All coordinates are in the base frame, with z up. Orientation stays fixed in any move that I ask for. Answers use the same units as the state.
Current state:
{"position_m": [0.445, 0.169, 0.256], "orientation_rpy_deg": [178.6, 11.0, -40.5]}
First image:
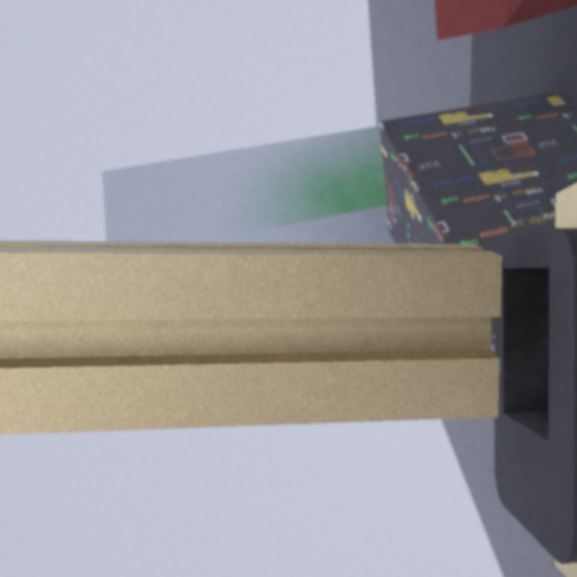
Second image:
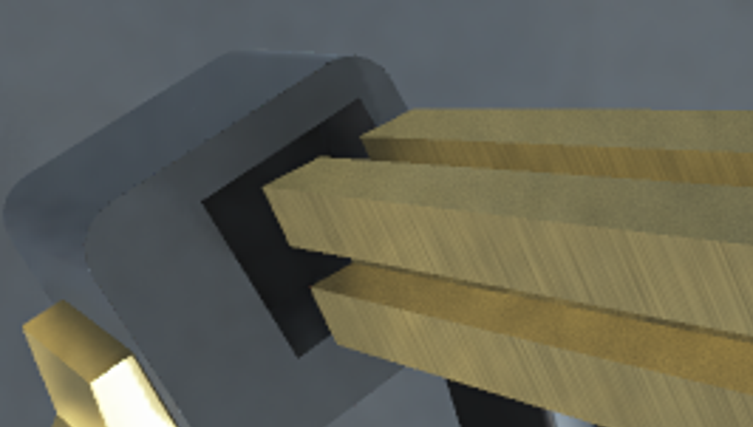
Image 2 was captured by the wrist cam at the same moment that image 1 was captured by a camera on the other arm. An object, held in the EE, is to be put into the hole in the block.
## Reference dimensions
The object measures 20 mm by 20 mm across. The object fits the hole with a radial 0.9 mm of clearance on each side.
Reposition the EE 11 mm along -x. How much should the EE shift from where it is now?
[-0.011, 0.000, 0.000]
